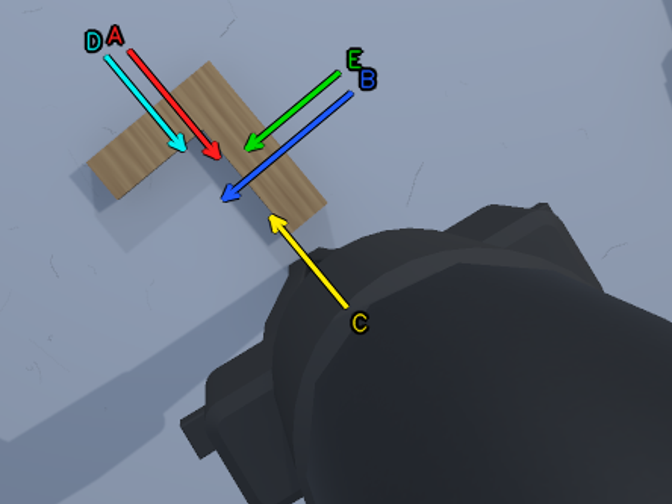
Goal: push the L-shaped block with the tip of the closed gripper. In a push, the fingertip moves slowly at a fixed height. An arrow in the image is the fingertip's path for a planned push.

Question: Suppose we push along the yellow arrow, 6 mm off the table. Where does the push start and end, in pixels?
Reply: From [346, 306] to [272, 217]

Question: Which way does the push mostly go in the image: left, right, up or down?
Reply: up

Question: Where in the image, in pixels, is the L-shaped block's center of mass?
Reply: [210, 147]

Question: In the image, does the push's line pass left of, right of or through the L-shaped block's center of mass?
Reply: Through it

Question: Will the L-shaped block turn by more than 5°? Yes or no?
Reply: No
